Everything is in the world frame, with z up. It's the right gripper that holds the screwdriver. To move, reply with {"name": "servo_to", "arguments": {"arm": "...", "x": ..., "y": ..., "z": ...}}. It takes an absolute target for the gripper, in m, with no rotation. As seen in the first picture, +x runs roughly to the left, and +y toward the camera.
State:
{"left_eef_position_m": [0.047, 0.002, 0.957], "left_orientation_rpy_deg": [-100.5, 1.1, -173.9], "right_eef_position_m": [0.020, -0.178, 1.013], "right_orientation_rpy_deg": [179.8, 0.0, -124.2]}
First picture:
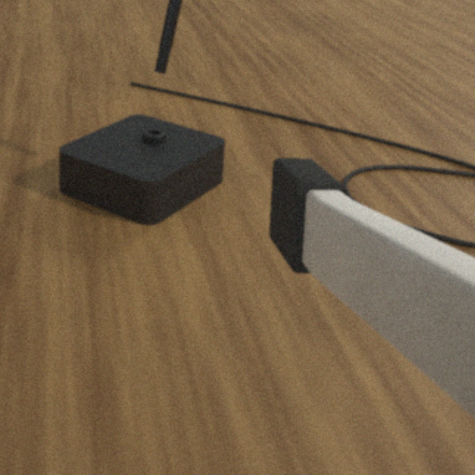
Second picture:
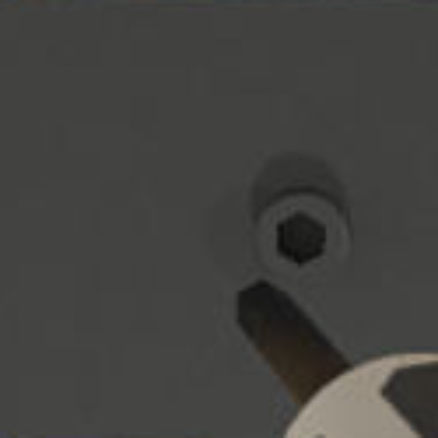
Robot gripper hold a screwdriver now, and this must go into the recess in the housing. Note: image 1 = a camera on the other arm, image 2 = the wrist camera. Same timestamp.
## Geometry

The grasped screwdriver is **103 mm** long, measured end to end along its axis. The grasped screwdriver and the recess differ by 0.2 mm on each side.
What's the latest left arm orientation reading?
[-100.5, 1.1, -173.9]

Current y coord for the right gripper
-0.178

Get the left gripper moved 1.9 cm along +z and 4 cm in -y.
{"name": "servo_to", "arguments": {"arm": "left", "x": 0.047, "y": -0.038, "z": 0.976}}
